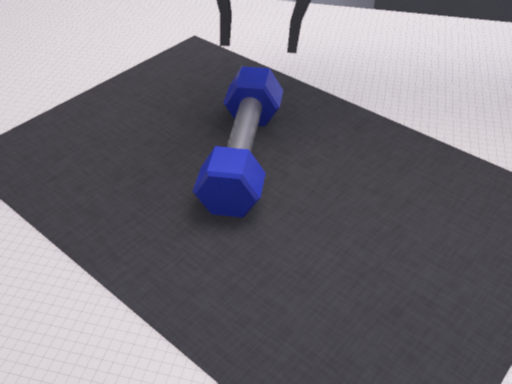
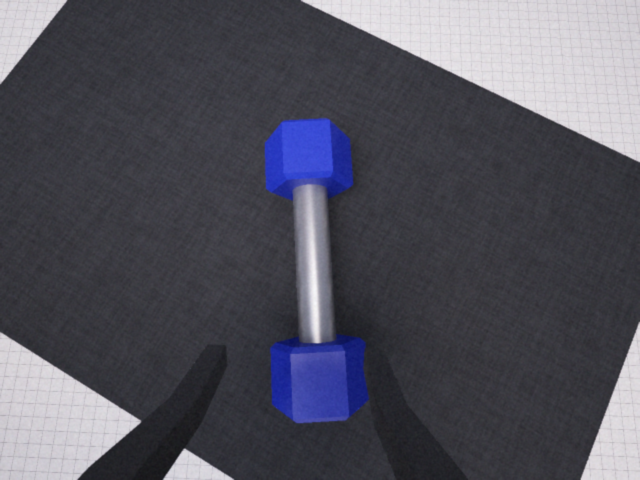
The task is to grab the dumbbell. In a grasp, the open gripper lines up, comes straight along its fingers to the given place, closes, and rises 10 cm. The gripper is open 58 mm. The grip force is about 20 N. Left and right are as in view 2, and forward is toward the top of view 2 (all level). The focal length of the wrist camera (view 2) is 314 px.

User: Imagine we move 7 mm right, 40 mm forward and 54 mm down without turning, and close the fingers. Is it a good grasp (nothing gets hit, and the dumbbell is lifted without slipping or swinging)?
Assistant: No
